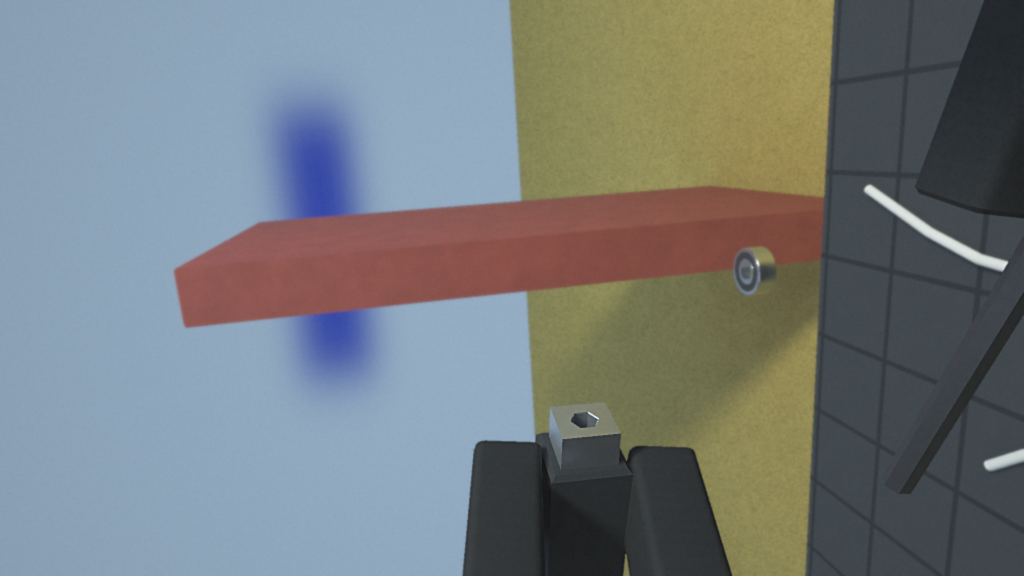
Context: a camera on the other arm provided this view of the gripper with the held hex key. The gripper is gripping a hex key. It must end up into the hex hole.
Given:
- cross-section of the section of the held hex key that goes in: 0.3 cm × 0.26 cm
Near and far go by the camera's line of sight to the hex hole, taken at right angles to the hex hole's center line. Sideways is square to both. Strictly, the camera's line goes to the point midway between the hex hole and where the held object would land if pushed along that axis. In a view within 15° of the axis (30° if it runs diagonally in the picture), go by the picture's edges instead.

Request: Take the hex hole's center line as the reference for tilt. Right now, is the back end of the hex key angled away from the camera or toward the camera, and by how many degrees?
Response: Toward the camera, 2 degrees
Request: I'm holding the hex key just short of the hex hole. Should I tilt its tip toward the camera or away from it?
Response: Toward the camera.
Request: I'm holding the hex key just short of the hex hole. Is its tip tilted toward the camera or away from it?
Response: Away from the camera.
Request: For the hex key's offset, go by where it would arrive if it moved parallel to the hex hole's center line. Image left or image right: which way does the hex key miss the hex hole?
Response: Image right
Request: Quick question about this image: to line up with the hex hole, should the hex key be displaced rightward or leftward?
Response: It should be displaced leftward.
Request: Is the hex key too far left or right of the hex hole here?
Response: right
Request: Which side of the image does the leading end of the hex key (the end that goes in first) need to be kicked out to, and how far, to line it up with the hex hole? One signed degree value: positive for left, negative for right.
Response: -9°
